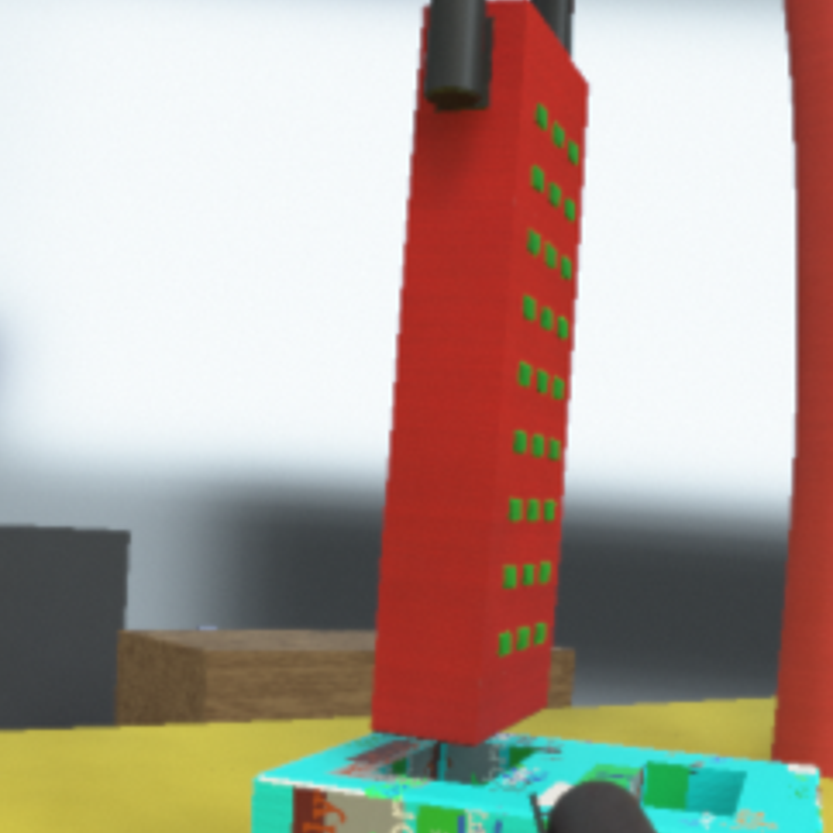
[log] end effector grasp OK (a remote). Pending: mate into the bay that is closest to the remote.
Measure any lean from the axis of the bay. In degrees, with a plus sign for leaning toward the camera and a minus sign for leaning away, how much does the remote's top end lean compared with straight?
+2.6°
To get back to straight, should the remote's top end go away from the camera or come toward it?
Away
